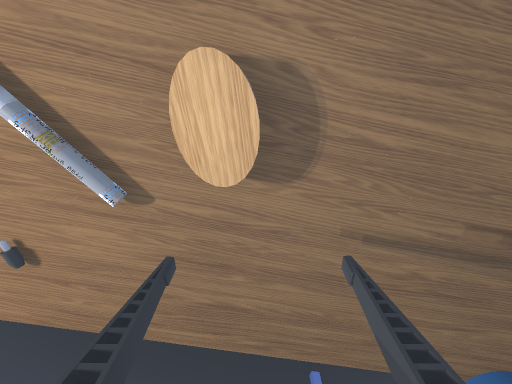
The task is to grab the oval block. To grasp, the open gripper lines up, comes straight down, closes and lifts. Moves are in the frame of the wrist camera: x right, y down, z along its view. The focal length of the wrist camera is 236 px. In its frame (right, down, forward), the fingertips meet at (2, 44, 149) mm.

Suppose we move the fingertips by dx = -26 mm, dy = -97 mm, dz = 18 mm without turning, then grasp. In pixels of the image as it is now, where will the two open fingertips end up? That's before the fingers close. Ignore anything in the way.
(148, 117) and (296, 116)

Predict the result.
It's held firmly, and lifts cleanly.

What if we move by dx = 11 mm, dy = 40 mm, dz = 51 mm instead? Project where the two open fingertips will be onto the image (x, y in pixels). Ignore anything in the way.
(209, 291) and (333, 290)

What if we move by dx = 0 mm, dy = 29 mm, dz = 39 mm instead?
(192, 283) and (324, 283)

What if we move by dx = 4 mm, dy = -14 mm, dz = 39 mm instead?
(196, 230) and (328, 229)

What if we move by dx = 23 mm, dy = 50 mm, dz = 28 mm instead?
(218, 317) and (358, 317)

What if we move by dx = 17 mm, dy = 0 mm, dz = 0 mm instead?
(201, 261) and (368, 261)

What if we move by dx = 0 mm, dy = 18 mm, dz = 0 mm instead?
(175, 291) and (342, 291)

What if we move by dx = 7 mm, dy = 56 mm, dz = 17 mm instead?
(193, 335) and (342, 335)

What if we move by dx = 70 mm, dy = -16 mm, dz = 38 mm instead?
(279, 227) and (413, 226)
